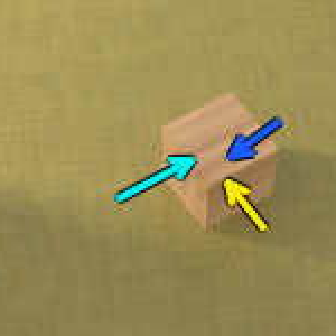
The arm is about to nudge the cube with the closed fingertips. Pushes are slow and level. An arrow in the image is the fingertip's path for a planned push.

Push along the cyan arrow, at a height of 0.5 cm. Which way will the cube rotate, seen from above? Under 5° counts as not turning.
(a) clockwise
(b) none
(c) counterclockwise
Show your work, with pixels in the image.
The push goes from [119, 197] to [191, 160].
In the image, it goes mostly right.
The center of mass is at [218, 160]. Projected to the push's height, it's at [216, 176].
The push's line passes above the center of mass.
Pushing right, above the center of mass, turns it clockwise.
Answer: a
